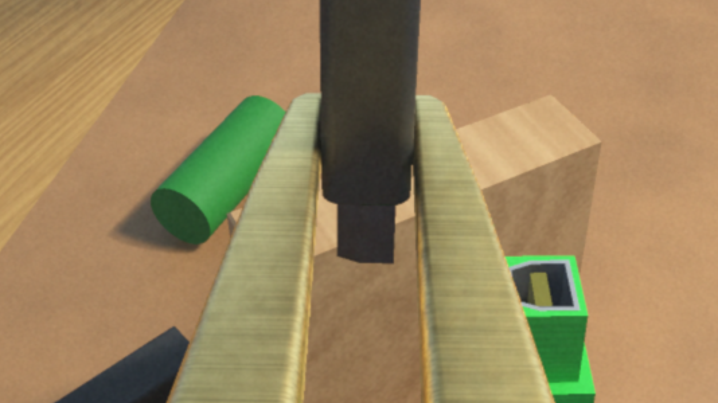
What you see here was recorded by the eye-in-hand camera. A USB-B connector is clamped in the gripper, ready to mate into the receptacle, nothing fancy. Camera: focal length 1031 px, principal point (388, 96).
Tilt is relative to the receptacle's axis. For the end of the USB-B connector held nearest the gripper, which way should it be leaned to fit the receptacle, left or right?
left
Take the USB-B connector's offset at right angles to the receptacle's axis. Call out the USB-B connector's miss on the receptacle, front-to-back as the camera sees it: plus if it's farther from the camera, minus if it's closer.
-3 mm
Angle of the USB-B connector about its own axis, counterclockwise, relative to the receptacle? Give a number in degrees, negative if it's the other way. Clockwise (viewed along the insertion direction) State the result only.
0
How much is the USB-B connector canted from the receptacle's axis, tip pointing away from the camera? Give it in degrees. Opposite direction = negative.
1
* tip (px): (365, 242)
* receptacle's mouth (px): (541, 285)
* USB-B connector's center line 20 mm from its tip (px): (367, 120)
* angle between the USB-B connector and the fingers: 90°
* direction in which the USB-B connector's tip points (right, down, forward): [-0.03, 0.81, 0.58]
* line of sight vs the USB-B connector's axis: 47°
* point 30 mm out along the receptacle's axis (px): (560, 103)
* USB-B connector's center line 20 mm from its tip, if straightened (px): (362, 117)
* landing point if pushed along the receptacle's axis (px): (366, 292)
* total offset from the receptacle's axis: 24 mm
